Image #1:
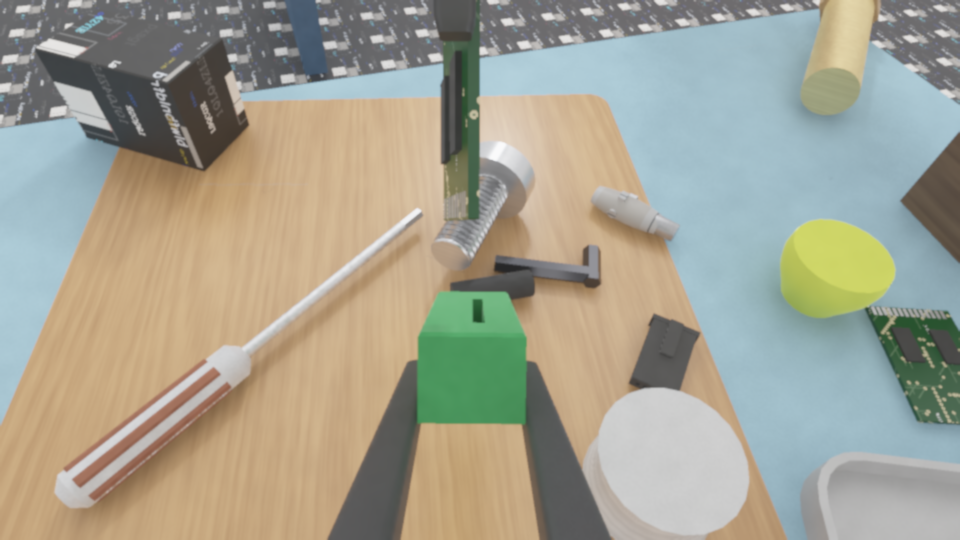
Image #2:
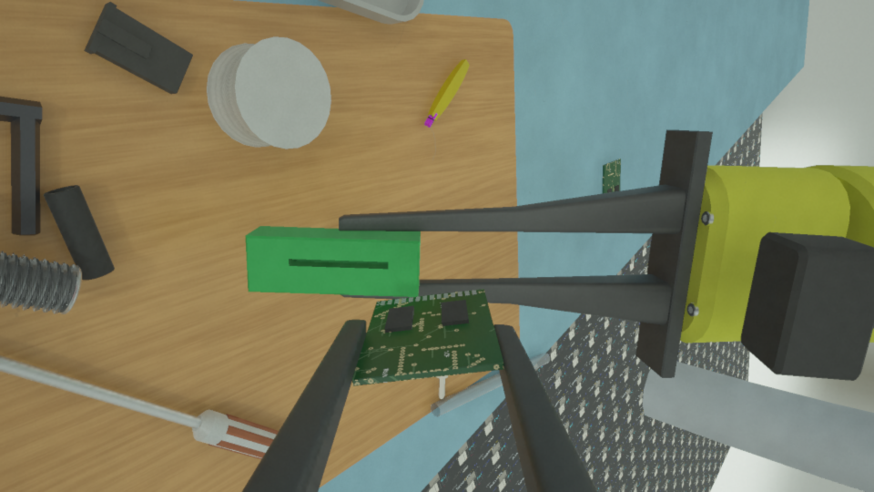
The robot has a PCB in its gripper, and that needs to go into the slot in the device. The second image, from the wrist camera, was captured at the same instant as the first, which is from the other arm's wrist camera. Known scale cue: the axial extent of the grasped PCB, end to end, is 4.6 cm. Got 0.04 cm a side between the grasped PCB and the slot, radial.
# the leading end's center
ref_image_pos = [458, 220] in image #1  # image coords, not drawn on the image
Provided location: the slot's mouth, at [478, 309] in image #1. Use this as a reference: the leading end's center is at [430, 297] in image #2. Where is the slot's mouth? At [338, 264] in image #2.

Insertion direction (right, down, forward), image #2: [-0.01, -0.24, 0.97]
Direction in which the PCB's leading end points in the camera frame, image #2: [0.00, -0.25, 0.97]
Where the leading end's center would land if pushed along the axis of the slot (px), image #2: [430, 277]
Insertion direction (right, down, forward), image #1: [-0.01, 1.00, 0.09]
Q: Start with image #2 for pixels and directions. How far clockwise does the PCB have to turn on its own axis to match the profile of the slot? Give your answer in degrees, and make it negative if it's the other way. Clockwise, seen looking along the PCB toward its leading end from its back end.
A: 9
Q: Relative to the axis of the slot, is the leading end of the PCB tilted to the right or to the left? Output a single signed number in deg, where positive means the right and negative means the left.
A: 1
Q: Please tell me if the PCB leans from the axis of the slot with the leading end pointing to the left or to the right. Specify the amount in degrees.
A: 1° right
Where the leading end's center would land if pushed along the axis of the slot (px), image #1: [457, 337]
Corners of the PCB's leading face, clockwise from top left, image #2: [376, 301], [484, 288], [484, 293], [377, 306]
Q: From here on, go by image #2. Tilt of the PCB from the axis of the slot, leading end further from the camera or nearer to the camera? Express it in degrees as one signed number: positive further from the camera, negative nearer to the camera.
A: -1
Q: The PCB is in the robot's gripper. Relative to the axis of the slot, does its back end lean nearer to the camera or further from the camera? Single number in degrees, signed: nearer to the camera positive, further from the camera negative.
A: -1
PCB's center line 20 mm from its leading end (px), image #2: [429, 324]
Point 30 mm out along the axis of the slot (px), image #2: [319, 294]
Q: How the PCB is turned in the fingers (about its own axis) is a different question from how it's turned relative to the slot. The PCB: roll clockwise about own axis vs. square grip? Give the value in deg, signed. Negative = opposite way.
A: -9
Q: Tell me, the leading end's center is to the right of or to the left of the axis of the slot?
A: Right
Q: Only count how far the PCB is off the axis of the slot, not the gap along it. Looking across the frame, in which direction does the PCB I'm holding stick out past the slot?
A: To the right.
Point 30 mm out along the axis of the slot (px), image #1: [479, 168]
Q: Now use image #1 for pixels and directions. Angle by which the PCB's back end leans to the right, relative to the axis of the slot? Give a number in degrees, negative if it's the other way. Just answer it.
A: -1
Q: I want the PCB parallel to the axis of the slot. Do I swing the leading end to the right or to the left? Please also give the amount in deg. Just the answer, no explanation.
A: 1° left
